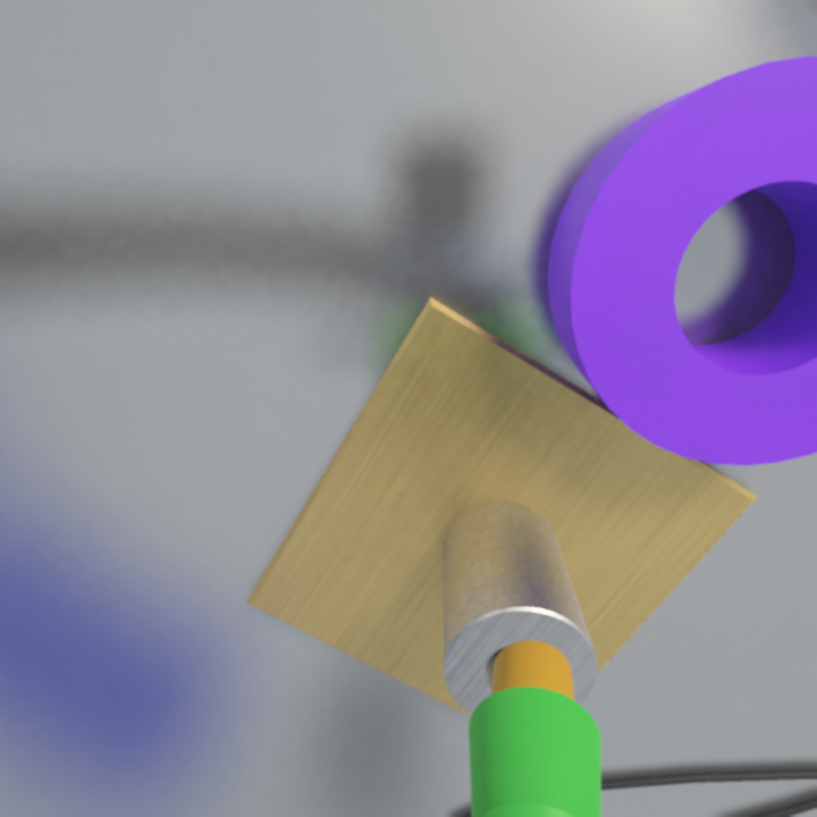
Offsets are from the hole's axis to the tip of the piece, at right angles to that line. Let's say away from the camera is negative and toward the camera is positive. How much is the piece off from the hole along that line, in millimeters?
+12.0 mm
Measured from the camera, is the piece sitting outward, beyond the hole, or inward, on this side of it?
Inward
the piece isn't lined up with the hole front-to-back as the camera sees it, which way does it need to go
back, away from the camera
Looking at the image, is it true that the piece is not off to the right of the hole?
No
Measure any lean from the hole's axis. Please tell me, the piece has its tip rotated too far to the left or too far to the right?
Too far to the right.
